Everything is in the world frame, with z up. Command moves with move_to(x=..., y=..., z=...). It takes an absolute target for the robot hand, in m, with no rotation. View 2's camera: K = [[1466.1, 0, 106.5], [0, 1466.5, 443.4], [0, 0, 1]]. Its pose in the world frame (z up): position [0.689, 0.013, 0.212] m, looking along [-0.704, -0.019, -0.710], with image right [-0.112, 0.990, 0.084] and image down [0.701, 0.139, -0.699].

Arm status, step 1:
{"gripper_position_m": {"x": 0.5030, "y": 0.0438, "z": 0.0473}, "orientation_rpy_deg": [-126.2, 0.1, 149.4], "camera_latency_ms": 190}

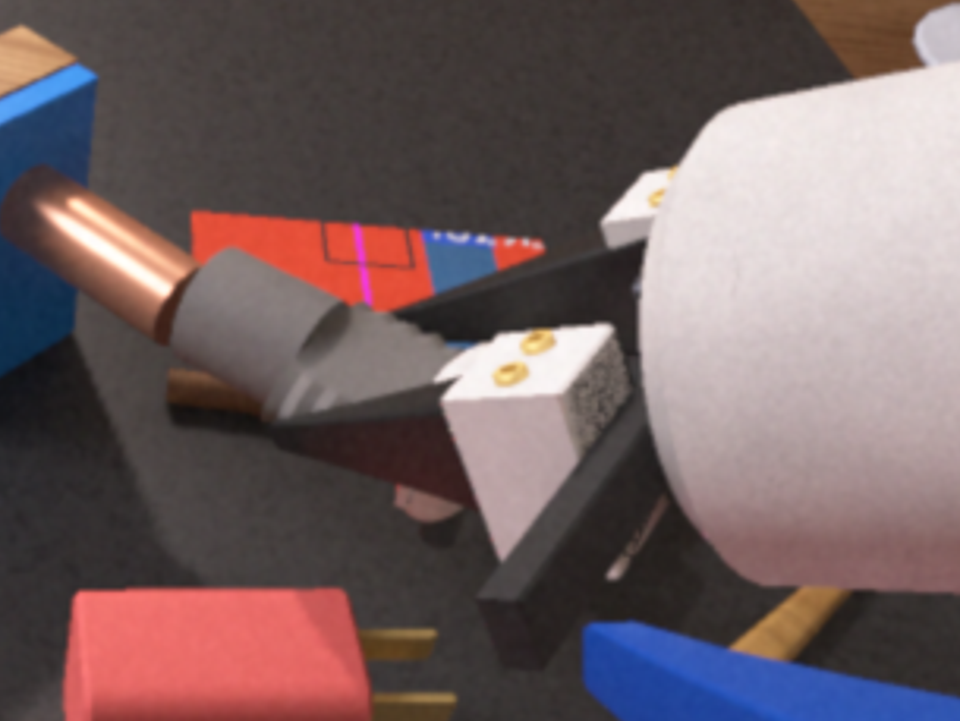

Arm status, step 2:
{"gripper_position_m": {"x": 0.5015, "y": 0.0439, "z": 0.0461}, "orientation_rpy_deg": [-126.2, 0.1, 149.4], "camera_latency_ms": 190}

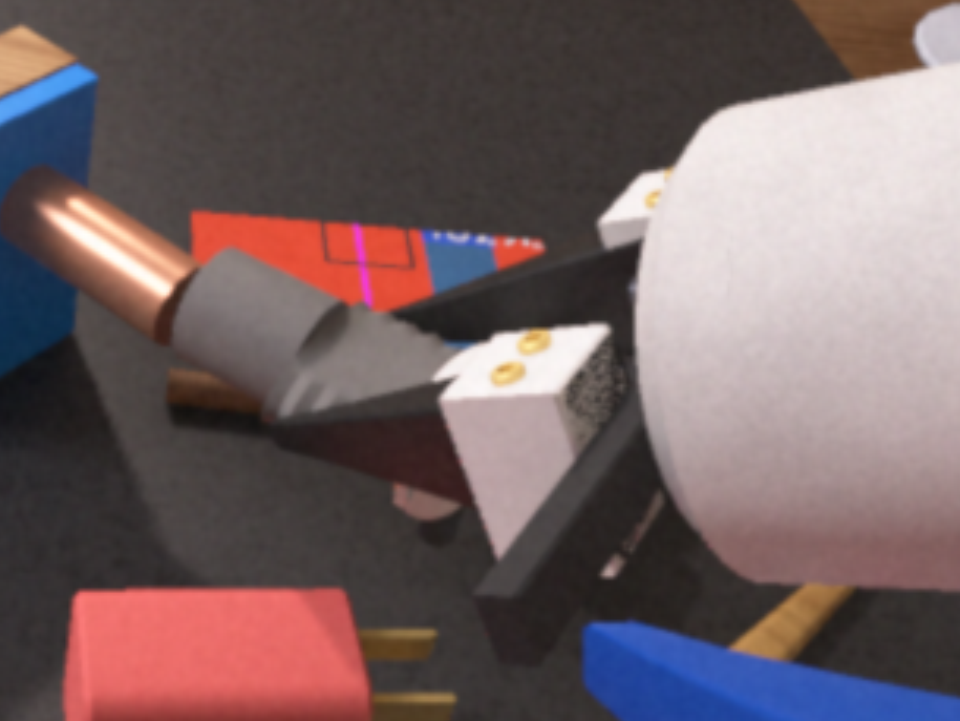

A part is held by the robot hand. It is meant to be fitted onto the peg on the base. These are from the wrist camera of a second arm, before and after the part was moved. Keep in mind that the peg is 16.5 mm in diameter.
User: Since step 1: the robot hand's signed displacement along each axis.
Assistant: {"x": -0.0015, "y": 0.0001, "z": -0.0012}
